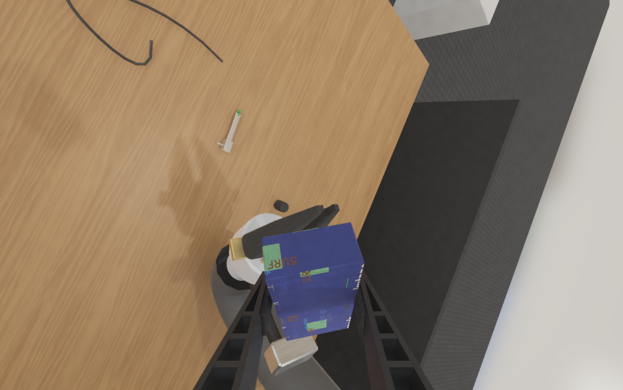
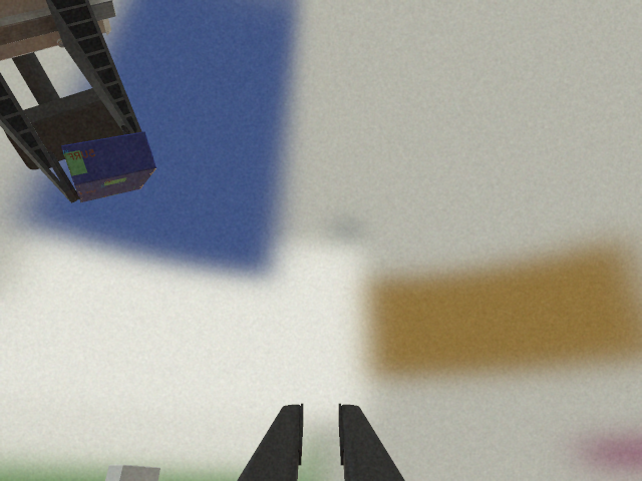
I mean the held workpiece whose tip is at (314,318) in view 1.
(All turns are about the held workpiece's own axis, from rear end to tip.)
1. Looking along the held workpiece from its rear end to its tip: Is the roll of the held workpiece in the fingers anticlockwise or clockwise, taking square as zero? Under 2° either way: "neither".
Anticlockwise
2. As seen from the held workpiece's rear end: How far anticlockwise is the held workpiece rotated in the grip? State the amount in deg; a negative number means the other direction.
10.8
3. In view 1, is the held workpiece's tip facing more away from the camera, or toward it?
Away
